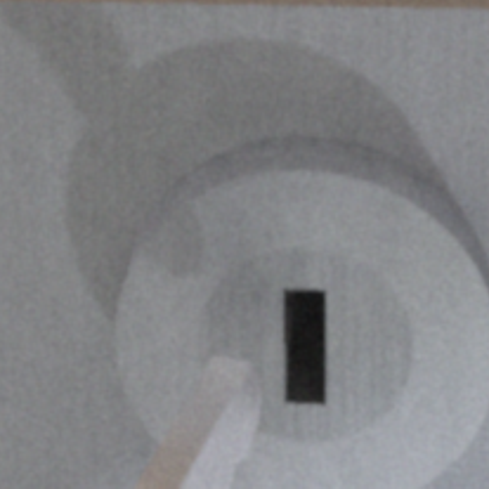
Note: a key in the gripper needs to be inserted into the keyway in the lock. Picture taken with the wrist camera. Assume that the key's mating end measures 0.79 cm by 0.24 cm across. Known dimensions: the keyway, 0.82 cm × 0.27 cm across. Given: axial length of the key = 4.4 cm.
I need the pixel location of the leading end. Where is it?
[243, 393]

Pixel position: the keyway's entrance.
[305, 346]

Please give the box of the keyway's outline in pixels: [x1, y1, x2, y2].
[283, 288, 326, 404]

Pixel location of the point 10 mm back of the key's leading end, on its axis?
[197, 474]

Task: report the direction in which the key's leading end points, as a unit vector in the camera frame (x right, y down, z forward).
[0.35, -0.26, 0.90]

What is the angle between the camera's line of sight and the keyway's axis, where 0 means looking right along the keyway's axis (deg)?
28°

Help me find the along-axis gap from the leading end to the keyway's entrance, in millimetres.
5.3 mm

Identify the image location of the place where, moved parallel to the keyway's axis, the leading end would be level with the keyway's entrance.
[248, 351]

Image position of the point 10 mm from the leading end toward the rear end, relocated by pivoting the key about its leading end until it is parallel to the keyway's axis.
[232, 479]

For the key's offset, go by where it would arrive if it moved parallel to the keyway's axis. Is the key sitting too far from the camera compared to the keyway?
Yes

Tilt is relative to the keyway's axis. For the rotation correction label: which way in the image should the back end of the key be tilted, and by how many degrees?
Right, 12°

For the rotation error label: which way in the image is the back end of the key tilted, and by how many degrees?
Left, 12°

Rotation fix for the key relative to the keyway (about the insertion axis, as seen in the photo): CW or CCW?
CCW
